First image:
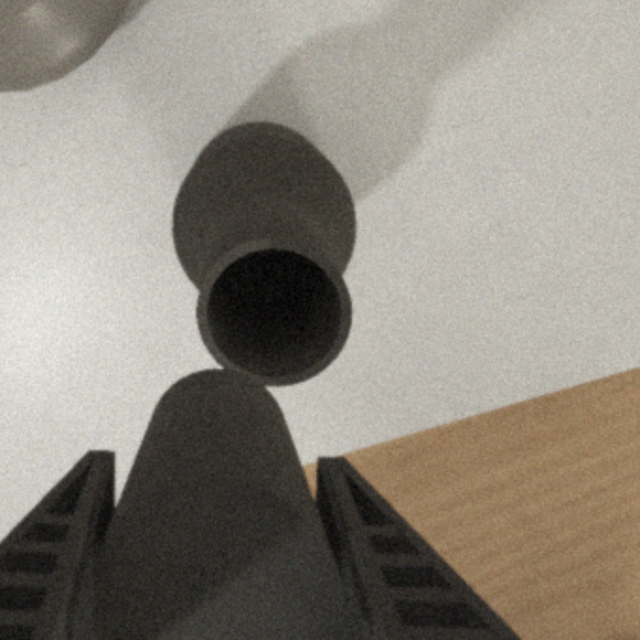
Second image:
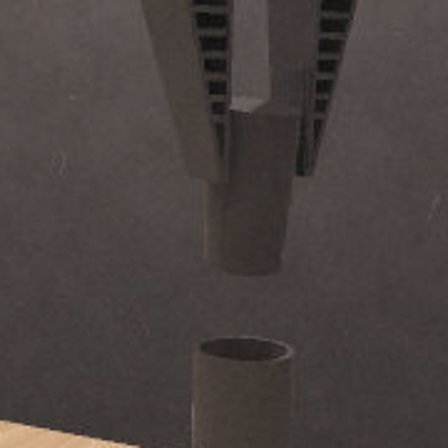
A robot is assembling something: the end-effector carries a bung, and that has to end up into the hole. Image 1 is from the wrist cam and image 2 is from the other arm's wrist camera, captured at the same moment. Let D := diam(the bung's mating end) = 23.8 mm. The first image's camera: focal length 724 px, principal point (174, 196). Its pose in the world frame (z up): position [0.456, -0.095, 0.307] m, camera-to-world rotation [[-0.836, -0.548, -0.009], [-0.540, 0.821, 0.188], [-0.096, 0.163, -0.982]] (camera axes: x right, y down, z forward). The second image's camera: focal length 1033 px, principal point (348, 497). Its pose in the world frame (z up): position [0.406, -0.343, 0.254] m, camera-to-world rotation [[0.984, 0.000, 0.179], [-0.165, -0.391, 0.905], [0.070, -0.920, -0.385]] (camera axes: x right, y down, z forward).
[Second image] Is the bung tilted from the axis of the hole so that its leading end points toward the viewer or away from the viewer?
Away

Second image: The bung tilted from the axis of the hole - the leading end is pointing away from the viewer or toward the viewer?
Away

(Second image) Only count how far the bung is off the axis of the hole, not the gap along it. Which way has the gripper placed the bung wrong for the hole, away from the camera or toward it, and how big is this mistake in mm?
Away from the camera, 16.6 mm.

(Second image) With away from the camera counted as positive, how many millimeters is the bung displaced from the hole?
16.6 mm

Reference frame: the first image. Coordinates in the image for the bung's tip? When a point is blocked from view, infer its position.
(217, 437)

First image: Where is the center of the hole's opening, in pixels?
(273, 313)

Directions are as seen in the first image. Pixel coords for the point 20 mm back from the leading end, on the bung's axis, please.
(217, 495)

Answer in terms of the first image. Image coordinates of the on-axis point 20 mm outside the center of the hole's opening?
(278, 355)

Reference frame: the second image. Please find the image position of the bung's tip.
(243, 264)

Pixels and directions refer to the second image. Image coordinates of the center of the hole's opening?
(244, 348)

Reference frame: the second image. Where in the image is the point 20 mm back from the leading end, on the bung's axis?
(248, 193)

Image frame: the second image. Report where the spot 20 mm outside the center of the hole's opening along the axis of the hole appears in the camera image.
(246, 276)

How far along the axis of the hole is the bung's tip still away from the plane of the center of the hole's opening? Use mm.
20.1 mm

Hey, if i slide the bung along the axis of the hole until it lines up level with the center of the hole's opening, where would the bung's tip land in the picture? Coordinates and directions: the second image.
(240, 334)

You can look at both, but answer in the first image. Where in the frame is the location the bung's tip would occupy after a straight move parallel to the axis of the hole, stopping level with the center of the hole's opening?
(221, 383)
